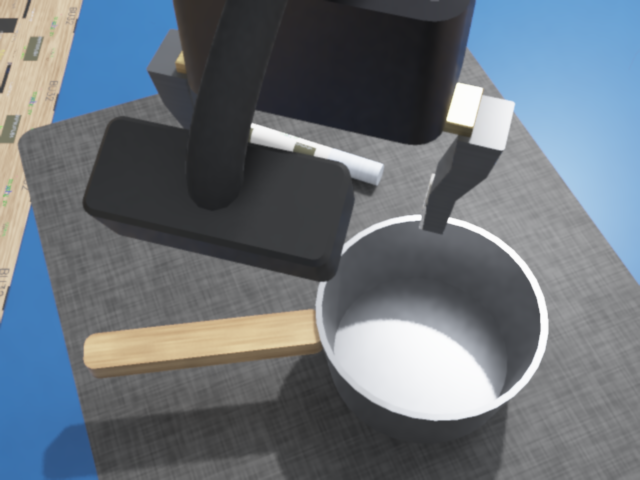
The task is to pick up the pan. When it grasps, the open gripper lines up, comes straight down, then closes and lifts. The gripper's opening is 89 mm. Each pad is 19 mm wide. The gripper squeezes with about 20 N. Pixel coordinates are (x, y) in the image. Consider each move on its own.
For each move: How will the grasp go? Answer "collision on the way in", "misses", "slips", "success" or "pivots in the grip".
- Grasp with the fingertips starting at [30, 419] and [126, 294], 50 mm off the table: slips
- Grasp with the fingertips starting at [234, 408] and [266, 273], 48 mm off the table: pivots in the grip
